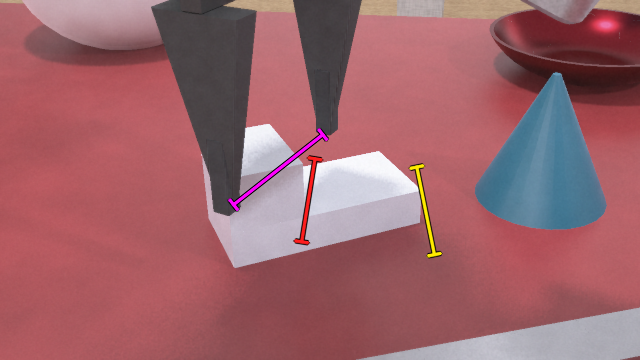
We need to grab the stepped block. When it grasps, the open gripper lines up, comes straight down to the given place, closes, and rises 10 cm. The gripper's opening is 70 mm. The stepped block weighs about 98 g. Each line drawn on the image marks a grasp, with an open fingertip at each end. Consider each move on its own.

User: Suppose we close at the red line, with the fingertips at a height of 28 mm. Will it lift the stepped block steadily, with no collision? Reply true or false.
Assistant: false

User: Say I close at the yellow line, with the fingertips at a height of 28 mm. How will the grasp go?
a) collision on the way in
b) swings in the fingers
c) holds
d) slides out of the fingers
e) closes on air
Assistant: e
